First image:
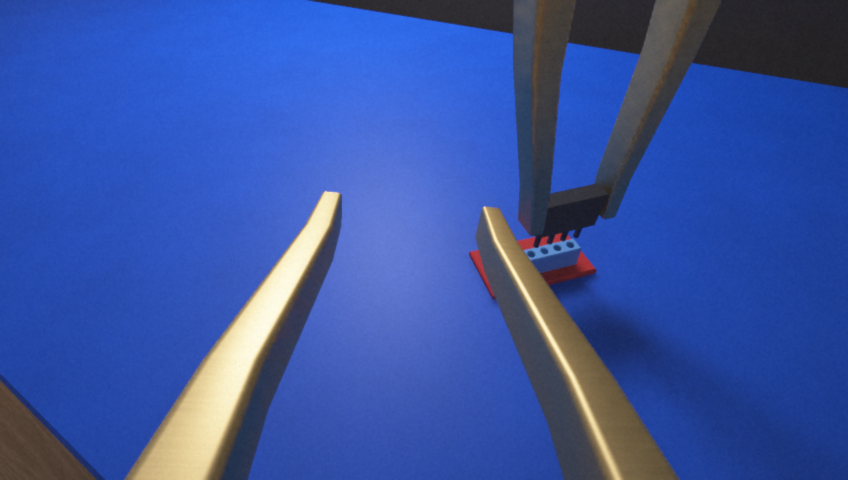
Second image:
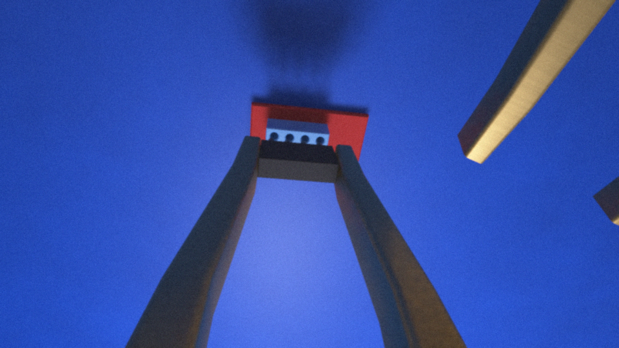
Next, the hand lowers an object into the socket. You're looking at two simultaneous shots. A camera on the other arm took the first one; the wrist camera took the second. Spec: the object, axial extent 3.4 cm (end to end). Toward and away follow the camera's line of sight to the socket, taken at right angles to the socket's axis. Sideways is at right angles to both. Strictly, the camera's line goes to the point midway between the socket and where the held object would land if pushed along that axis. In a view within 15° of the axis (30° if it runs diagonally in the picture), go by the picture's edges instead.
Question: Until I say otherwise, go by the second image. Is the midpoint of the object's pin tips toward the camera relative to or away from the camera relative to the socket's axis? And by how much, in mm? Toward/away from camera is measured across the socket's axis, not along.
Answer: Toward, 0.7 mm

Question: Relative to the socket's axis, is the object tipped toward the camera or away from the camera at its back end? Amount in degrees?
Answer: Toward, 6 deg

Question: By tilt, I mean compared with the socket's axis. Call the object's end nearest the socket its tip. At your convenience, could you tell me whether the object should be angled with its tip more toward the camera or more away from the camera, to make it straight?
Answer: Toward

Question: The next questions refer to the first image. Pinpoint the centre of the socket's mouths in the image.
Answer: (551, 249)

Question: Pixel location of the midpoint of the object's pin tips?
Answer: (556, 240)

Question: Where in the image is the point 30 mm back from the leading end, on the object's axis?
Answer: (571, 201)

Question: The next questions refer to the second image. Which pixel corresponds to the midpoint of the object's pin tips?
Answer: (295, 142)

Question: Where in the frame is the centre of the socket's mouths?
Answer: (297, 138)

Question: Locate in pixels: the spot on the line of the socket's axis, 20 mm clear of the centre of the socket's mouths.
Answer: (298, 156)

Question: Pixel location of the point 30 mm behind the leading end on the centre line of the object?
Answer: (297, 166)

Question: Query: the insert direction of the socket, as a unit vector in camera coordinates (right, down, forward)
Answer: [-0.04, -0.52, 0.86]

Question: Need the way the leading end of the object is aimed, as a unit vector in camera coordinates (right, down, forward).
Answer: [-0.07, -0.42, 0.91]

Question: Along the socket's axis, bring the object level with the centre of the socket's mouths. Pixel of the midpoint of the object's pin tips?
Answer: (295, 137)

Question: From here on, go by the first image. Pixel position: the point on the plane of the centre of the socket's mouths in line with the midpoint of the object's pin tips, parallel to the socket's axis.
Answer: (553, 249)
